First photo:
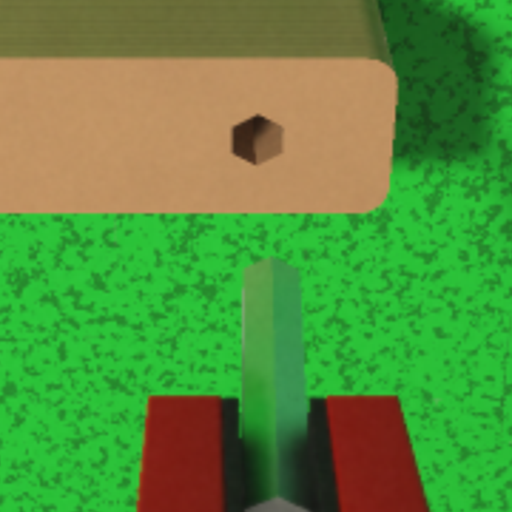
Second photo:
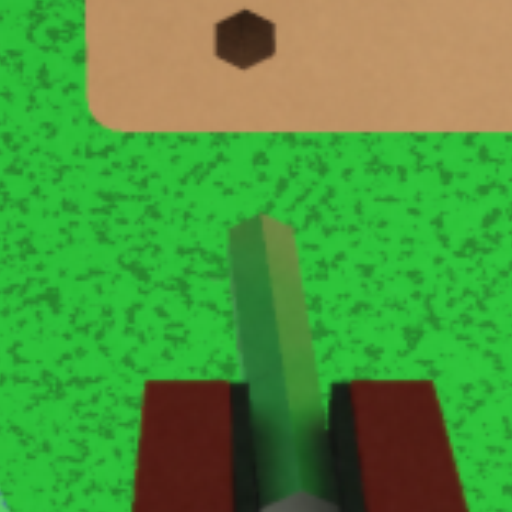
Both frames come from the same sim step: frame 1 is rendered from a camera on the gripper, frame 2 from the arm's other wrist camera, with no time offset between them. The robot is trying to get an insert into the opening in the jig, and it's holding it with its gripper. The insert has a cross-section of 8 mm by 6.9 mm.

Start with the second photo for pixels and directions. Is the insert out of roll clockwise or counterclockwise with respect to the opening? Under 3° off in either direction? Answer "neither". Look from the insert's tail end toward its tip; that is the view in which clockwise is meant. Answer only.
neither

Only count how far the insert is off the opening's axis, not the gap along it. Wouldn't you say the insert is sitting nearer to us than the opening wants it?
No

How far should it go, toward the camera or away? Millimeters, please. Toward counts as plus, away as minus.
+2.8 mm

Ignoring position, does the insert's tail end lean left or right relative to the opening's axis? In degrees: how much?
right, 2°
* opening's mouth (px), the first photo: (257, 140)
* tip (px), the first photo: (270, 282)
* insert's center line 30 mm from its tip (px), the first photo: (274, 445)
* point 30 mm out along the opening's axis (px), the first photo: (268, 257)
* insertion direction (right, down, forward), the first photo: [0.00, -0.52, 0.86]
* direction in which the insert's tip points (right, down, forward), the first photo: [0.04, -0.52, 0.85]
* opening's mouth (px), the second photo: (244, 39)
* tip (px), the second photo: (259, 244)
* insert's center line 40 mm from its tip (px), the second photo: (297, 507)
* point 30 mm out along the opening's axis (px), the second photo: (254, 172)
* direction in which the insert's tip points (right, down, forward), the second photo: [-0.04, -0.52, 0.86]
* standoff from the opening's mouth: 0.0396 m
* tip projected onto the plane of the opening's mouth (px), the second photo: (246, 59)
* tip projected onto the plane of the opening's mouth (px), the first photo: (256, 123)

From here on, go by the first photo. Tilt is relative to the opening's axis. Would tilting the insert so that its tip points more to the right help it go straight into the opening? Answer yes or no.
no
